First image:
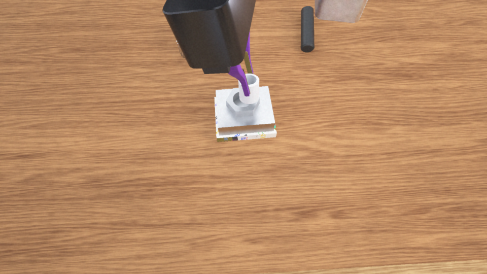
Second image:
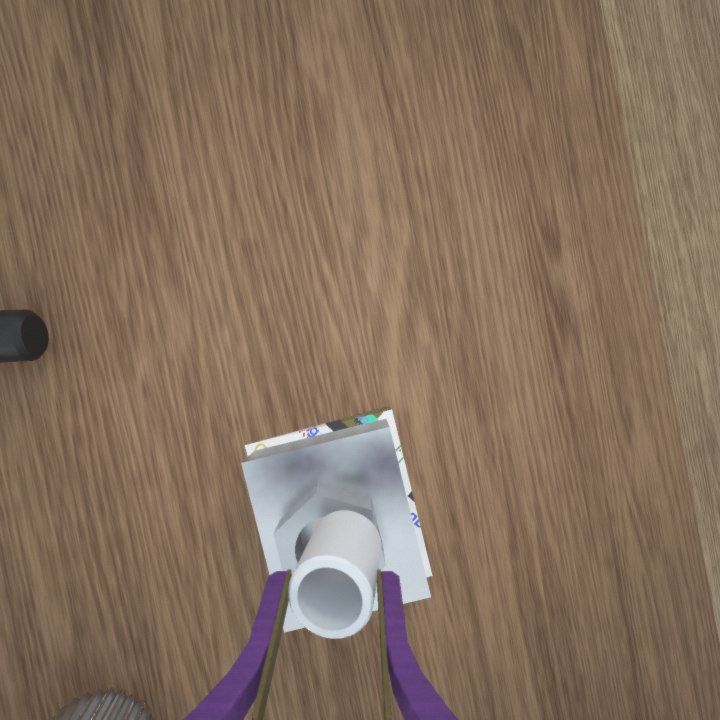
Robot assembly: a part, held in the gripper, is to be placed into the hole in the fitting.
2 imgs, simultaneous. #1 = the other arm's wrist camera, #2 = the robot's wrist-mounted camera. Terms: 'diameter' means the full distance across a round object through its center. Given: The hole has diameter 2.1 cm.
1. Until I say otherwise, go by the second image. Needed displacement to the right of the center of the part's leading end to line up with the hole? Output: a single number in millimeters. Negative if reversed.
-5
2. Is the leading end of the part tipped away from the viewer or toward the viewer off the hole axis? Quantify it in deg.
4.1° toward
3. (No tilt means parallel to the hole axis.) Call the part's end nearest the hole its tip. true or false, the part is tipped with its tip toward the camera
true
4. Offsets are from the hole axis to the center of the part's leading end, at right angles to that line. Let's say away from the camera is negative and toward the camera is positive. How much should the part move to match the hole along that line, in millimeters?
-8 mm
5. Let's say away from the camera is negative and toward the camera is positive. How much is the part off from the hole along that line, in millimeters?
+8 mm
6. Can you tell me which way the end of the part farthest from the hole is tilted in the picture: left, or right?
Left
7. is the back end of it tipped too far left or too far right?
left
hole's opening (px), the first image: (242, 98)
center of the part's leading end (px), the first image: (249, 97)
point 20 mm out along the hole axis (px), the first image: (242, 85)
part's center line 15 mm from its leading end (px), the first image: (248, 85)
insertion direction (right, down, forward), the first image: [0.00, 0.52, 0.85]
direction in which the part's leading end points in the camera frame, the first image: [0.04, 0.64, 0.77]
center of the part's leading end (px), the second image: (346, 544)
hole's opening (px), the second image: (329, 550)
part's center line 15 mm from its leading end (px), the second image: (335, 579)
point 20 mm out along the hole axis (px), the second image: (323, 592)
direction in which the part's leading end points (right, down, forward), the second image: [0.14, -0.08, 0.99]
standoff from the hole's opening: 10 mm
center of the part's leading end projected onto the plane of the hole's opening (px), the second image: (347, 526)
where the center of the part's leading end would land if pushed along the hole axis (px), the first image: (249, 103)
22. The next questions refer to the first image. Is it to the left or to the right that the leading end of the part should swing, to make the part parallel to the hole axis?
left
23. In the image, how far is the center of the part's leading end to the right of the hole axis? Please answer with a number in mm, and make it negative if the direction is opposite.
6
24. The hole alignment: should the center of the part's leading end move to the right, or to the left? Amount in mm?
6 mm left
